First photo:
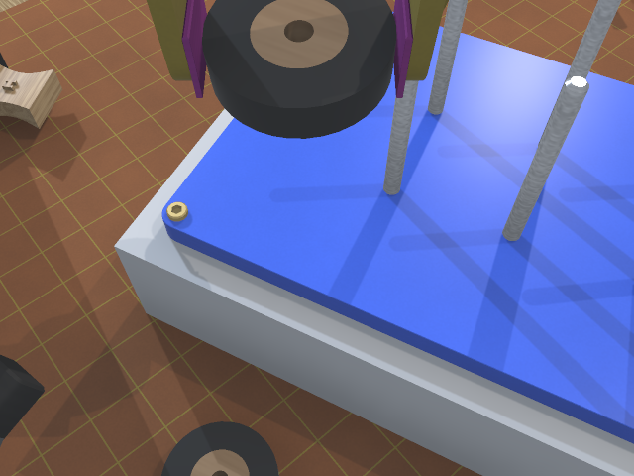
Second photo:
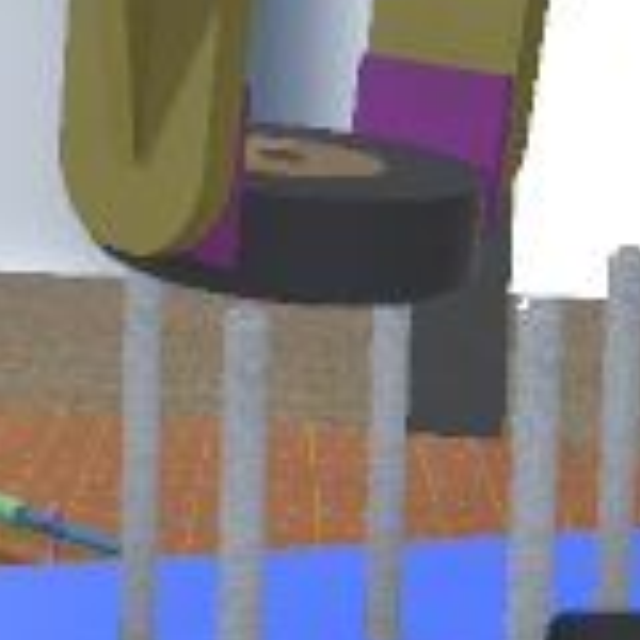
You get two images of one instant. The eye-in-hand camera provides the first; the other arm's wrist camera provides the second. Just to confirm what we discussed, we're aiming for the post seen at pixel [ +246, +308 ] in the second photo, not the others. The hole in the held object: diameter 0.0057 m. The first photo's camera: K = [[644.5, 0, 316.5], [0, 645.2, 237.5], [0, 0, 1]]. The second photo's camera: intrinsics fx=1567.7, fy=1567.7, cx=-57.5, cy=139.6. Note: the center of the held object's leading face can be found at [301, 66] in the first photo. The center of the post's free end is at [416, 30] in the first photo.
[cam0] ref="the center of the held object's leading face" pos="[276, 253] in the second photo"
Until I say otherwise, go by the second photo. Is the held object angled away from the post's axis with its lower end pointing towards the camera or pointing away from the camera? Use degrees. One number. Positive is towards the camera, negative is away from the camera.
-5
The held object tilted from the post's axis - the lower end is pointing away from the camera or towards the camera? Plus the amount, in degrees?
away, 5°
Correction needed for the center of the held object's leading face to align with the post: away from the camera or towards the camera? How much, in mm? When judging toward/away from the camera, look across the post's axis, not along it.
away, 38.8 mm
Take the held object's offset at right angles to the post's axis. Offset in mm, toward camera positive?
38.8 mm
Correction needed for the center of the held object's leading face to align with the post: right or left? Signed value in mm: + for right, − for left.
-3.0
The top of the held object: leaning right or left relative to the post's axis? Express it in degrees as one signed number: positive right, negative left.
4
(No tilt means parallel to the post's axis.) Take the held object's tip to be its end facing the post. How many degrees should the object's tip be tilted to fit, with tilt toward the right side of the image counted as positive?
4°
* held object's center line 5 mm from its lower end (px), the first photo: [300, 49]
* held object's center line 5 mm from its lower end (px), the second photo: [281, 203]
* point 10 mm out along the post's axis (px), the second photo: [248, 228]
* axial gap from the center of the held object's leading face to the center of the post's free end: 13.0 mm
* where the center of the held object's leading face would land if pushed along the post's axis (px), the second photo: [272, 383]
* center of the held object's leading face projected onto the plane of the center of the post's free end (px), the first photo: [302, 112]
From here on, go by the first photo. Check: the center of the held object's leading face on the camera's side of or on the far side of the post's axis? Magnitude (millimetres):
camera's side, 30.0 mm
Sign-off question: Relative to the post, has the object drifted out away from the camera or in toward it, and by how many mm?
In toward the camera, 30.0 mm
